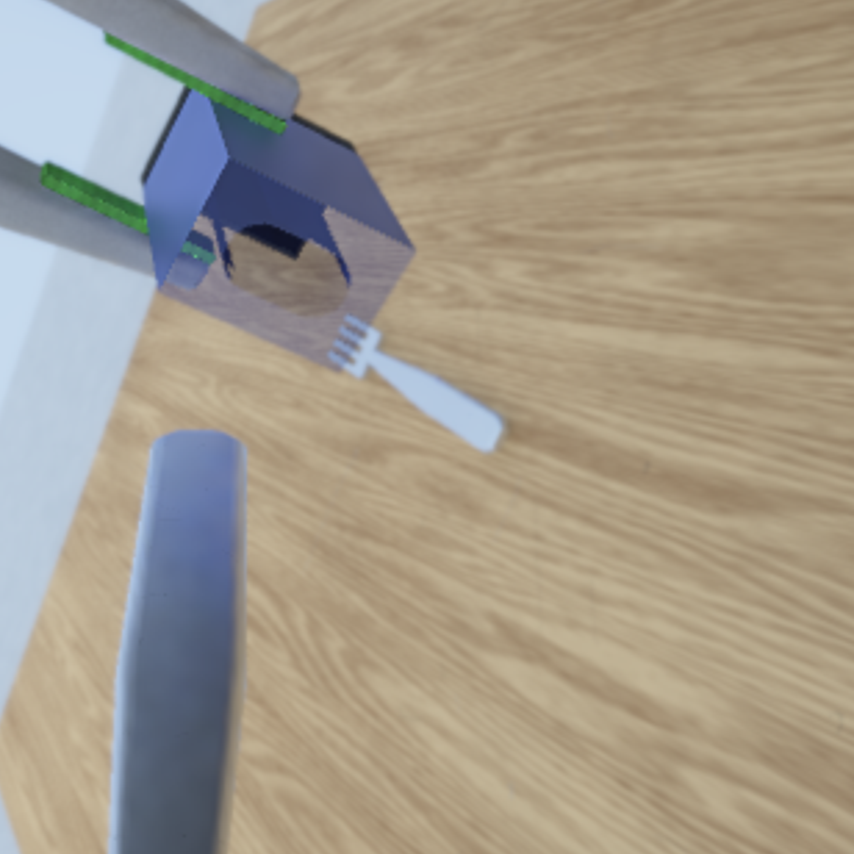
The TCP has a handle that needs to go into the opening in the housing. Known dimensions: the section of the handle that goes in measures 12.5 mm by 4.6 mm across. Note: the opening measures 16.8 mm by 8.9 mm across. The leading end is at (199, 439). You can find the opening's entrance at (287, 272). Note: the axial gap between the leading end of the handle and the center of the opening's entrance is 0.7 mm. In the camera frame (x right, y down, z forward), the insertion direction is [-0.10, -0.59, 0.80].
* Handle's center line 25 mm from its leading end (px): (192, 531)
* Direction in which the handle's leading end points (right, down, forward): [0.02, -0.50, 0.86]
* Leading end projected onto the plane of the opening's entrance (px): (199, 436)
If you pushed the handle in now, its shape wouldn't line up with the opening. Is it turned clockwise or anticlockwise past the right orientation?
It's turned anticlockwise past it.
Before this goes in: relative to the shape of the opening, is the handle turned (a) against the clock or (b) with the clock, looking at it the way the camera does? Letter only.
a
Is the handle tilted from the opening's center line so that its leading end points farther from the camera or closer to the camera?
Farther
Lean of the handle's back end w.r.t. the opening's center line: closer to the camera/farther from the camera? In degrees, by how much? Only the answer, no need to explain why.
7° closer
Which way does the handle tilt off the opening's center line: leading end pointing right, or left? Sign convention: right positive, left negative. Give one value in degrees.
5
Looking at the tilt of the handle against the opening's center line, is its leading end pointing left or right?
Right
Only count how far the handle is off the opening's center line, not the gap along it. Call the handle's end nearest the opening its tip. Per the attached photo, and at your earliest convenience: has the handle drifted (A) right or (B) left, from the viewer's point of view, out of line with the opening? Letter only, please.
B
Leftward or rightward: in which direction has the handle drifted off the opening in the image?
Leftward
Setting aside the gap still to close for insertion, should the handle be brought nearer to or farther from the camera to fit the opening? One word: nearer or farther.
nearer
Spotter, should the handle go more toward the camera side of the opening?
Yes
